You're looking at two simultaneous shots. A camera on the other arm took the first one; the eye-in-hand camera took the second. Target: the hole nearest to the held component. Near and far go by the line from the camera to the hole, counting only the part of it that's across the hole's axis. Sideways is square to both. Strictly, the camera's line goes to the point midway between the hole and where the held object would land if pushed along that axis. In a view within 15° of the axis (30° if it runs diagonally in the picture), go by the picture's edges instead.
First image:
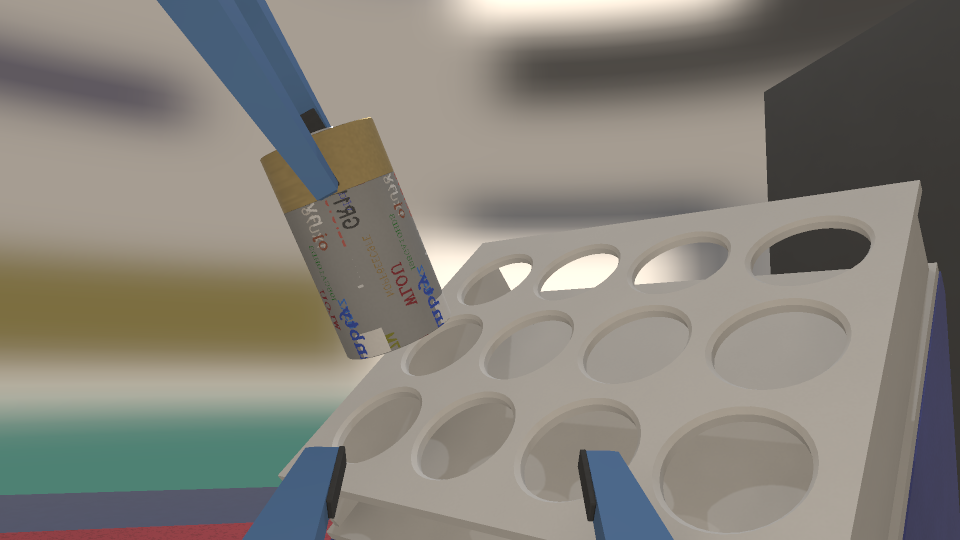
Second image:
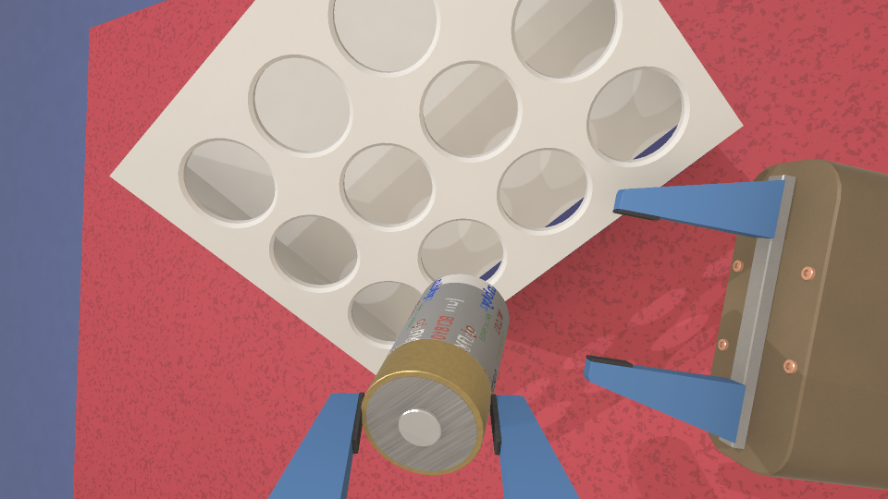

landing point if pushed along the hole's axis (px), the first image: (463, 430)
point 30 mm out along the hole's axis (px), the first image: (416, 363)
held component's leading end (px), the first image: (399, 334)
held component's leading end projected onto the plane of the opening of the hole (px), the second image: (459, 257)
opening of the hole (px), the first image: (462, 433)
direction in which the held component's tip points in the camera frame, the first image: [0.35, 0.91, 0.20]

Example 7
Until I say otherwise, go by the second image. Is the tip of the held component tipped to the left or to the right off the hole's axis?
right

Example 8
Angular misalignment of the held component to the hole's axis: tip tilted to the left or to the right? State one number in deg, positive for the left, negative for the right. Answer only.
-12
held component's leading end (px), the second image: (463, 315)

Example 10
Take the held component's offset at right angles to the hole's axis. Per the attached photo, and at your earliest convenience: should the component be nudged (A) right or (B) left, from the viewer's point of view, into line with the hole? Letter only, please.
A

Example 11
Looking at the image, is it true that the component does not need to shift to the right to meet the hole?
No

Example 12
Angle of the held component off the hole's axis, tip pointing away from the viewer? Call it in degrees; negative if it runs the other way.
9

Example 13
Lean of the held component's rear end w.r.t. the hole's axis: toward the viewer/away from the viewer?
toward
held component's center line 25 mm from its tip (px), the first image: (367, 257)
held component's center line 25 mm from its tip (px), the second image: (448, 352)

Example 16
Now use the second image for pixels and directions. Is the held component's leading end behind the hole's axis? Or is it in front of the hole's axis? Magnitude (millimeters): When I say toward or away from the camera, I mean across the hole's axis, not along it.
0.6 mm in front
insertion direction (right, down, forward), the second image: [-0.01, -0.50, 0.86]
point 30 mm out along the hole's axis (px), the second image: (465, 299)
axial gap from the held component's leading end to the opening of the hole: 40.6 mm
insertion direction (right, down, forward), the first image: [0.45, 0.79, 0.42]
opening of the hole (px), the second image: (462, 258)

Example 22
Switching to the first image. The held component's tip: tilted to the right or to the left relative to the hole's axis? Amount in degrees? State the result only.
10° left

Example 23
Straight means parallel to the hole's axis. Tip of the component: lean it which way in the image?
Right

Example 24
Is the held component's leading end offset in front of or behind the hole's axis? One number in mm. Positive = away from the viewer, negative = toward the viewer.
1.2

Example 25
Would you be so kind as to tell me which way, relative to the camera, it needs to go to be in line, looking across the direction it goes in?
Toward the camera
